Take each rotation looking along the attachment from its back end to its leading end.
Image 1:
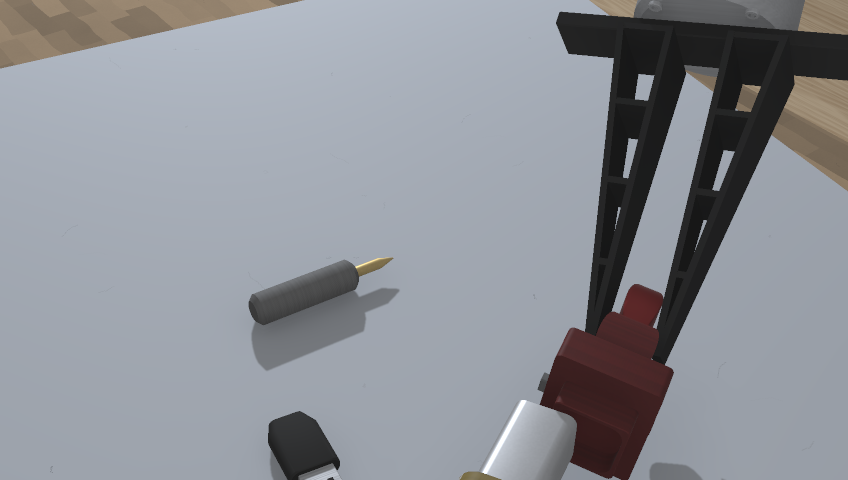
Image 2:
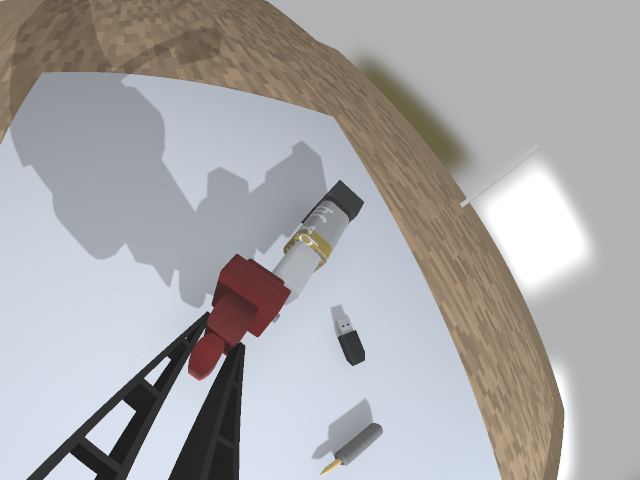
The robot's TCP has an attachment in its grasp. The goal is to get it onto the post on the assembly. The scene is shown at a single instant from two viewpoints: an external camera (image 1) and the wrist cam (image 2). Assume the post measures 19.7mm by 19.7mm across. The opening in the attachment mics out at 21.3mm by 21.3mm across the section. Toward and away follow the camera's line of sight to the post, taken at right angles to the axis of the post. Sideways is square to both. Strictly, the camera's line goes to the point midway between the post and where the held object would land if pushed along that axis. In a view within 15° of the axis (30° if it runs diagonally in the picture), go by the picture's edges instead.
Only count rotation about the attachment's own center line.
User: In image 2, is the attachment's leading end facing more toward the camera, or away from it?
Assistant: away
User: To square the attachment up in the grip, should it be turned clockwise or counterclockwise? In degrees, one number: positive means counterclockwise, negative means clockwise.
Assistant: -18
